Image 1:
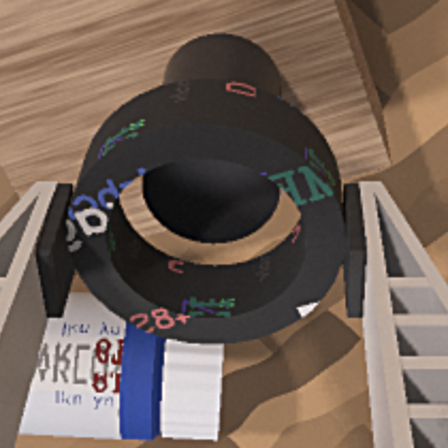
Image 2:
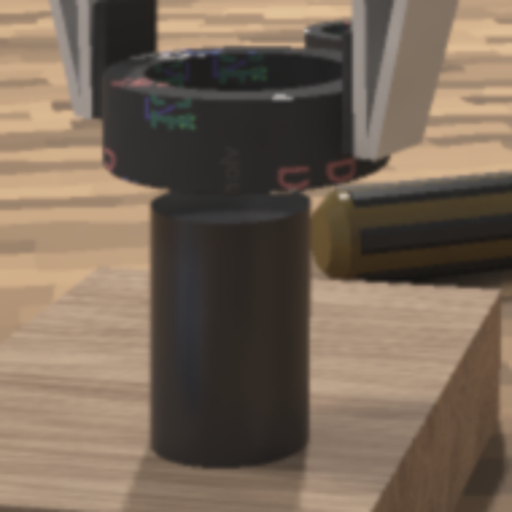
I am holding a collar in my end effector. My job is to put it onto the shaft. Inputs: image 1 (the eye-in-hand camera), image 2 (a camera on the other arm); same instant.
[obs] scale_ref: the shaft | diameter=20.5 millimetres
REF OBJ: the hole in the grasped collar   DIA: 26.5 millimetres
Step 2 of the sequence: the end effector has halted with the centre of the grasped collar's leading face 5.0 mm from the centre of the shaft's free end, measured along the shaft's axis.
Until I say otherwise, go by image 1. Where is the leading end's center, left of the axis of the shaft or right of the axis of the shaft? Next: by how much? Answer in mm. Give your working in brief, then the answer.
Leading end at [212, 192], shaft at [211, 188]
Gap along the axis ≈ 5.0 mm
Pushed straight on, it lands at [214, 172]
Its miss has a component of 1.2 px right
Scale that way ≈ 6.84 px/mm
Offset = 1.2 / 6.84 = 0.2 mm
Answer: 0.2 mm right

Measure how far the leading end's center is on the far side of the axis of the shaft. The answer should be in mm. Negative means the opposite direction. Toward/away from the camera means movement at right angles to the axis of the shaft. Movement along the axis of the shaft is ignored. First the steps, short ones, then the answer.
Image 1: leading end at [212, 192], shaft at [211, 188]
Image 2: leading end at [248, 160], shaft at [231, 202]
Let g be the gap along the axis, d the offset away from image 1's camera, and s the offset to the right in image 1
s ≈ 0.2 mm
In image 1 it looks 0.5 mm out along the axis: 0.57 g + 0.82 d = 0.5
In image 2 it looks 5.3 mm out along the axis: 0.97 g - 0.18 d - 0.17 s = 5.3
Solving: g = 5.0 mm, d = -2.8 mm
Answer: -2.8
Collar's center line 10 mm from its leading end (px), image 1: [207, 235]
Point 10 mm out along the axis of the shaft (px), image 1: [206, 229]
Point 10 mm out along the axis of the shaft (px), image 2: [231, 125]
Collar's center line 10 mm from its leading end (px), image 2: [248, 83]
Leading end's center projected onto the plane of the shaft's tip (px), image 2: [247, 198]
